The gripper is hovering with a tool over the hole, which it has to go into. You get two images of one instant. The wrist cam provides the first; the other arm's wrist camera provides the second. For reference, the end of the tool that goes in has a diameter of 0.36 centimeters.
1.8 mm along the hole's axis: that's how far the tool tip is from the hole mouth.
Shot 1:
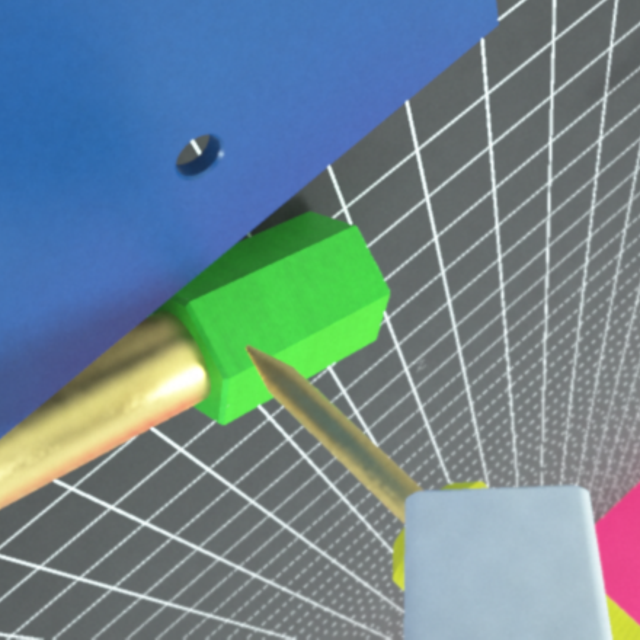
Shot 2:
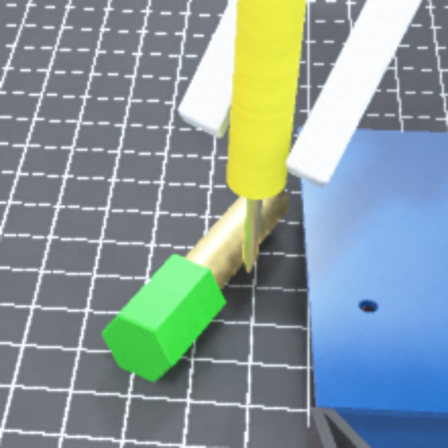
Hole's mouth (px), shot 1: [200, 157]
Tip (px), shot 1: [247, 346]
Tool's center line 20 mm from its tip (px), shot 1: [381, 475]
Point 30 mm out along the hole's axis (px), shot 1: [448, 423]
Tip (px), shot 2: [248, 272]
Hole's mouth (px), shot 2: [368, 306]
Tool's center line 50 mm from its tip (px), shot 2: [263, 91]
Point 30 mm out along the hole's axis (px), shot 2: [392, 198]
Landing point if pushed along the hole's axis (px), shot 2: [247, 278]
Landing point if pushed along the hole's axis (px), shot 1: [237, 335]
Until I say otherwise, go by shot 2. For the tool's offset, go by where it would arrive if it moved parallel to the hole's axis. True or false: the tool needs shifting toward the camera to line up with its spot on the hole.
True
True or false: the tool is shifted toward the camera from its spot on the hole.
False
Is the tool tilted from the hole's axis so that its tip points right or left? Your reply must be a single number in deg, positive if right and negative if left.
+1
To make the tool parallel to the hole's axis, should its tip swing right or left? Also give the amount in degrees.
Left, 1 degree
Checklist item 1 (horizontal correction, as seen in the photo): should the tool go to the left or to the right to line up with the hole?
Right
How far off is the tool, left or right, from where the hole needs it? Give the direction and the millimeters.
28 mm left
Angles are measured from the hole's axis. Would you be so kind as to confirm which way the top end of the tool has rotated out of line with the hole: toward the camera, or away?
Toward
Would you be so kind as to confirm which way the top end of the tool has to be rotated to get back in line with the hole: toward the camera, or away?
Away
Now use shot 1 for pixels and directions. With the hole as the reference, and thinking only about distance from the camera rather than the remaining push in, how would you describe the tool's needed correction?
Closer to the camera
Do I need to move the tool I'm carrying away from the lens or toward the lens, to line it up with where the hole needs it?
I need to move it toward the lens.
